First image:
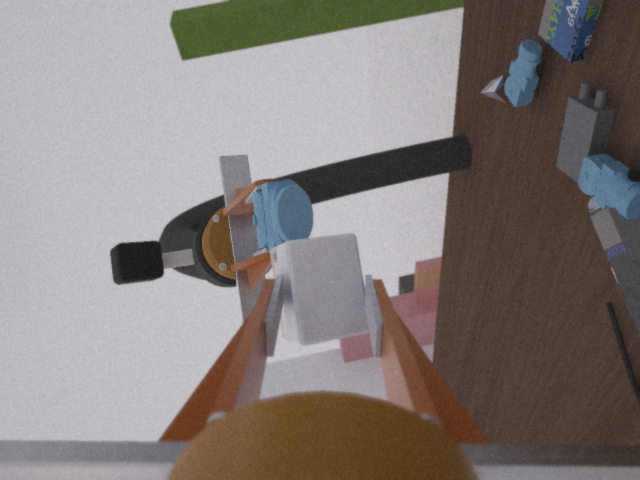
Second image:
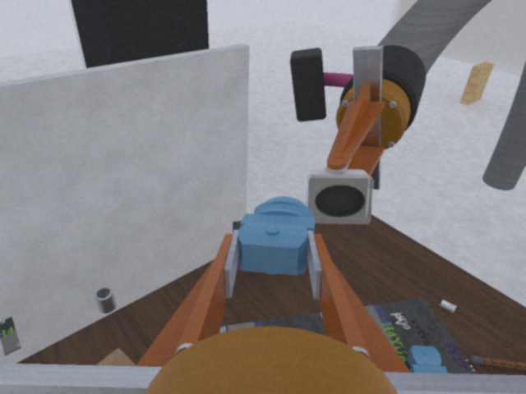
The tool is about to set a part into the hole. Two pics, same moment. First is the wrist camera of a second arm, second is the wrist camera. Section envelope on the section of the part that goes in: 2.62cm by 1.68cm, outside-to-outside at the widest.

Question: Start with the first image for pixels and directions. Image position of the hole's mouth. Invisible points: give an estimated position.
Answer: [309, 289]

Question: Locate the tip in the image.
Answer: [295, 214]

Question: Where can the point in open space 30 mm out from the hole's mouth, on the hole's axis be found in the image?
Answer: [289, 290]

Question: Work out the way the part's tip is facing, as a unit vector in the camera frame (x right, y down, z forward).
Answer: [0.32, 0.01, -0.95]

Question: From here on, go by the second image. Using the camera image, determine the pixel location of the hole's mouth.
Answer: [340, 201]

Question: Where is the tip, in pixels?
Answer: [284, 209]

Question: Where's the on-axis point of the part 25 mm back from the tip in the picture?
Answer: [279, 227]

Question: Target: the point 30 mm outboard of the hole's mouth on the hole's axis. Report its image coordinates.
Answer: [349, 218]

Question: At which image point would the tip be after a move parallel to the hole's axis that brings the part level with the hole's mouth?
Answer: [284, 204]

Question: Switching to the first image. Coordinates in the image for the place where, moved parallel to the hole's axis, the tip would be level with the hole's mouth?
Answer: [302, 210]

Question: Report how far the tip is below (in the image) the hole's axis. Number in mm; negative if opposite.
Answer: -31.3

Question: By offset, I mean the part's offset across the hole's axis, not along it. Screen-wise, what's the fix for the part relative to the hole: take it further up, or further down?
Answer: Take it further down on the screen.
